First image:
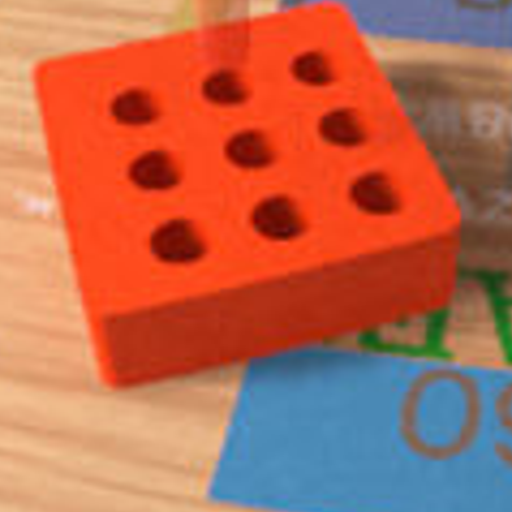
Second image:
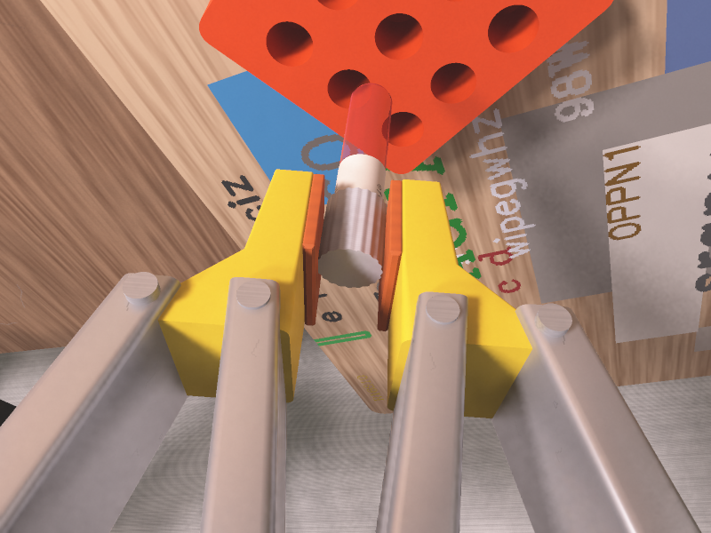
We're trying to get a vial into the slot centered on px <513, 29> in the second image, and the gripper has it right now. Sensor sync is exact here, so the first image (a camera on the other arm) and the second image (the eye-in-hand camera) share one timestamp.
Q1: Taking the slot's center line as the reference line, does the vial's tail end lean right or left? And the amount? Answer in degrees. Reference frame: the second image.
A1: 3 degrees left
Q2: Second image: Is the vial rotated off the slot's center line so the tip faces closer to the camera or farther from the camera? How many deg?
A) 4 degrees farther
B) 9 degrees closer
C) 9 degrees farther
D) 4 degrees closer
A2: D
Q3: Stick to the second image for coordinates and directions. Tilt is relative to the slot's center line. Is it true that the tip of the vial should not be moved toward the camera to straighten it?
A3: Yes
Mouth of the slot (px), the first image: (317, 67)
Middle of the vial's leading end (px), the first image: (224, 56)
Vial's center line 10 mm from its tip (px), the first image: (223, 17)
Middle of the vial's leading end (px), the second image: (371, 99)
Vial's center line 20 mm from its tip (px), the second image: (363, 162)
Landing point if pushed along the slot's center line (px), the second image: (375, 34)
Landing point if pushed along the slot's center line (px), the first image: (234, 165)
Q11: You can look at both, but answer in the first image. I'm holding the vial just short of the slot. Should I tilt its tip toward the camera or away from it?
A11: Toward the camera.
